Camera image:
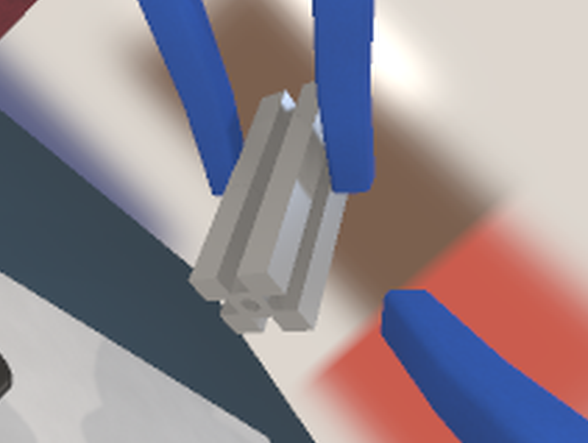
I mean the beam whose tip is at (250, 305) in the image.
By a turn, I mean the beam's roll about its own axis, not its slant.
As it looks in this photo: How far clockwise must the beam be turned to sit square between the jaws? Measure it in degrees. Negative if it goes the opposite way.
14
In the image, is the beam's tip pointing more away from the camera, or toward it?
Toward
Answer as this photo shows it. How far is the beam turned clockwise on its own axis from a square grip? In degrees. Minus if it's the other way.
-14
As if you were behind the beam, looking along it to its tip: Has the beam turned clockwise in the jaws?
Yes
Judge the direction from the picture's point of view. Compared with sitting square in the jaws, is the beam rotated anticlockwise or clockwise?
Anticlockwise
